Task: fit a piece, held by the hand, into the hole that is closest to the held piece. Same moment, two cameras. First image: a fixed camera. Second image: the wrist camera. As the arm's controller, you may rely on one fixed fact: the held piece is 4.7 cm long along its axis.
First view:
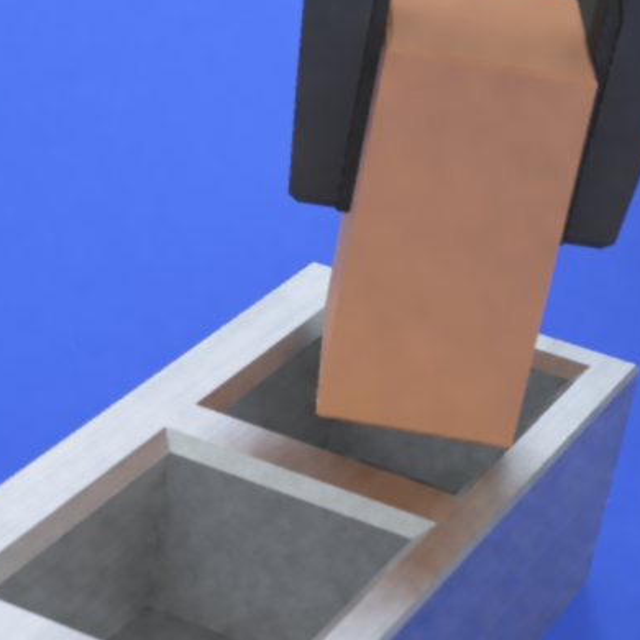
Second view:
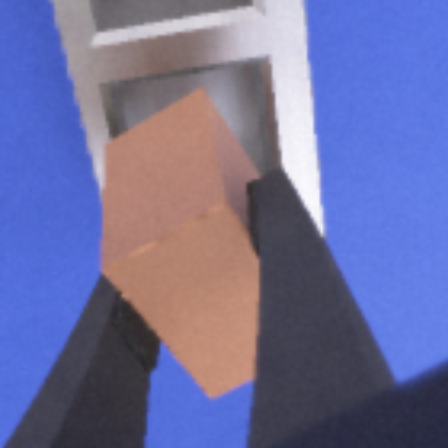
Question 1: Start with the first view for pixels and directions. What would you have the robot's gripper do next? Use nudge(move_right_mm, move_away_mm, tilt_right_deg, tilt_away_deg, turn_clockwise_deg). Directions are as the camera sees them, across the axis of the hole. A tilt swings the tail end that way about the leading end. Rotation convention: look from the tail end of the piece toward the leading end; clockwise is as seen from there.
nudge(-1.3, -0.2, -1, -1, 22)

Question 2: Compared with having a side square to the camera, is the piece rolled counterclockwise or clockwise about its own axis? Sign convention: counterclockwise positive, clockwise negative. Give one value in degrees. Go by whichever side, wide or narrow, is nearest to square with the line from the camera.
5
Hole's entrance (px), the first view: (400, 384)
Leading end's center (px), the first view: (412, 374)
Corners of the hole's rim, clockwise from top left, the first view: (215, 403), (356, 296), (572, 366), (452, 486)
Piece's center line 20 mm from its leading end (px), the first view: (443, 230)
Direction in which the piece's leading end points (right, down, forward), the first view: [-0.13, 0.88, 0.45]
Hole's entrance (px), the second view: (201, 172)
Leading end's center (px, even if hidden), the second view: (197, 178)
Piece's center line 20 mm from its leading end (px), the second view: (205, 227)
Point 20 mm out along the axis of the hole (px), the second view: (209, 217)
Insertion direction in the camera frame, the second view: [-0.10, -0.54, 0.84]
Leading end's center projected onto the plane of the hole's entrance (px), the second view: (197, 175)
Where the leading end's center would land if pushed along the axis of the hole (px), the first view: (410, 385)

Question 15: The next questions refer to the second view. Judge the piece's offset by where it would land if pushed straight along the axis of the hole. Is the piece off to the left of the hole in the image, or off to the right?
It's off to the left.

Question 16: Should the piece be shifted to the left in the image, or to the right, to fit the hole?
It should be shifted to the right.
